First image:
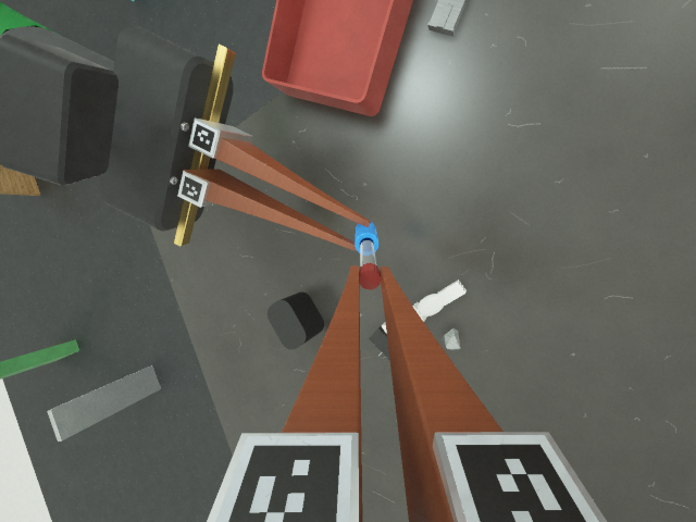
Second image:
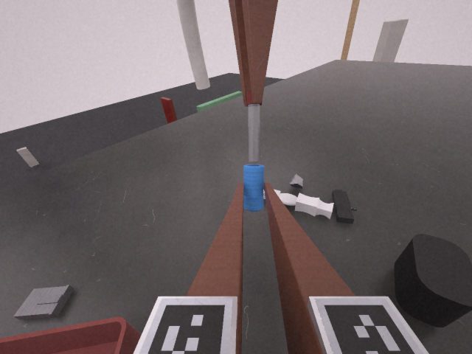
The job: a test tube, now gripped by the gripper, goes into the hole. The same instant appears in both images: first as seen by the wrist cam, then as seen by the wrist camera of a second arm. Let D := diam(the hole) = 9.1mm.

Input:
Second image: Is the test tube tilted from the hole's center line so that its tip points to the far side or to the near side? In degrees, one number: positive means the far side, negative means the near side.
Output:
0
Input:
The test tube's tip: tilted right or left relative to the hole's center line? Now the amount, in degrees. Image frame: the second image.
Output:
0 degrees
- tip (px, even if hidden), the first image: (367, 246)
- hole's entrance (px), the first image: (366, 244)
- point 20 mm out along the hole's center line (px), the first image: (367, 256)
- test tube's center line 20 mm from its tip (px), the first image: (368, 258)
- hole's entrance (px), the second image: (253, 165)
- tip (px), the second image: (253, 161)
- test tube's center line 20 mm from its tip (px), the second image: (254, 133)
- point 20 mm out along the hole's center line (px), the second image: (254, 136)
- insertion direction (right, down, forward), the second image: [0.00, 0.98, 0.18]
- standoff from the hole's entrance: 2.5 mm
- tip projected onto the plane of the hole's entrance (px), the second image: (253, 165)
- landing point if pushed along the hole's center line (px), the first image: (366, 244)
